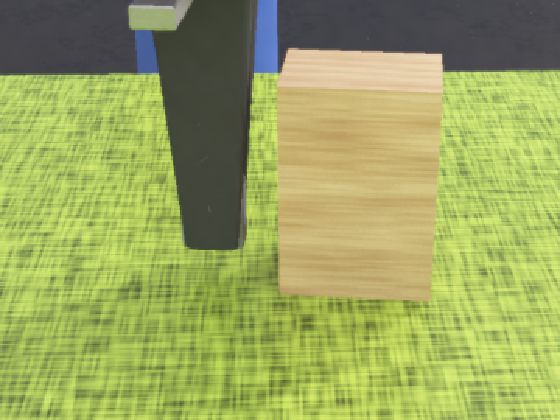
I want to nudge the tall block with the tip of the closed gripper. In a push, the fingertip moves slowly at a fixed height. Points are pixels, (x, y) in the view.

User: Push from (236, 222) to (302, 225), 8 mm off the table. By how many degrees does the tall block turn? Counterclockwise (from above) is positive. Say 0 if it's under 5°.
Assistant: -11

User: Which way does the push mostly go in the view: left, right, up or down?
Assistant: right
